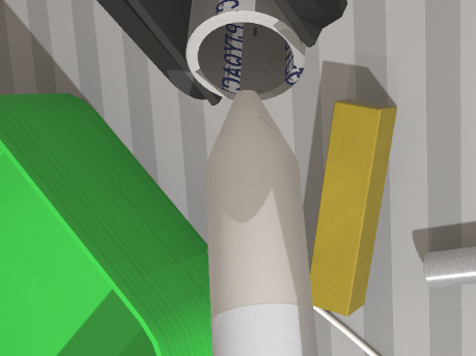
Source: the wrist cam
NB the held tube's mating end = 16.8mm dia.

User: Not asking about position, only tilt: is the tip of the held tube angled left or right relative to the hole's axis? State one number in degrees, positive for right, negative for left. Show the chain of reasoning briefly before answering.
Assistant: Tip at (246, 96)
30 mm back along its center line: (257, 245)
If it were straight, that would be at (240, 228)
The difference has a component of 18.4 px right
At about 6.02 px/mm, that's 18.4 / 6.02 = 3.1 mm
Its tail end leans asin(3.1 / 30) = 6° that way, so its tip points left
Answer: -6
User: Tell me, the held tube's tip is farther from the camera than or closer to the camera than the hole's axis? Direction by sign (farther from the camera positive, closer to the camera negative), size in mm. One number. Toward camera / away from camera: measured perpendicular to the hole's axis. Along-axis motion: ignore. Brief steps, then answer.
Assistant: Tip at (246, 96), hole at (245, 60)
Gap along the axis ≈ 7.4 mm
Pushed straight in, it lands at (248, 68)
Its miss has a component of 7.6 px farther from the camera
Scale that way ≈ 3.96 px/mm
Offset = 7.6 / 3.96 = 1.9 mm
Answer: 1.9
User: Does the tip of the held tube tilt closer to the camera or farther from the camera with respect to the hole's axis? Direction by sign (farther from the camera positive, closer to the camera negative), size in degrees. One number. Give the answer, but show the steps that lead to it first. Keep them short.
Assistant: If it were straight, the held tube would be seen about 45° from end-on
It's seen about 56° from end-on
Its tail end leans 56 - 45 = 11° farther from the camera, so its tip points closer to the camera
Answer: -11
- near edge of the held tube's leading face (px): (247, 89)
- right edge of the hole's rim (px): (293, 63)
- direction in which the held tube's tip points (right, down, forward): [-0.09, -0.92, 0.37]
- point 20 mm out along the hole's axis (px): (241, 140)
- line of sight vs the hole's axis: 42°
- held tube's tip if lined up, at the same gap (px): (244, 88)
